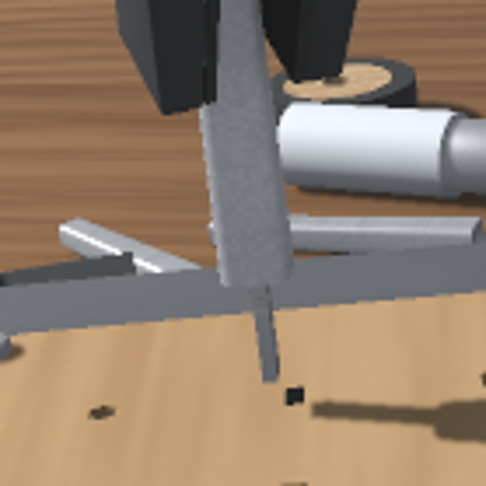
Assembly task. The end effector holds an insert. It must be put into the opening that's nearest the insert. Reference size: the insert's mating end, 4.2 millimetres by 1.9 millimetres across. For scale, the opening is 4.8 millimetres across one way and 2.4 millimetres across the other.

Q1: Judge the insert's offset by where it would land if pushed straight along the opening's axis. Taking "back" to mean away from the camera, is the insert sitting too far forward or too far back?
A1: too far forward

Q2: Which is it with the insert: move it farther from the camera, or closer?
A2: Move it farther from the camera, 2 mm.

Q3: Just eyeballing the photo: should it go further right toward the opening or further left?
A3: It should go further right.

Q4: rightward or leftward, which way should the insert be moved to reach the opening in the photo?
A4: rightward
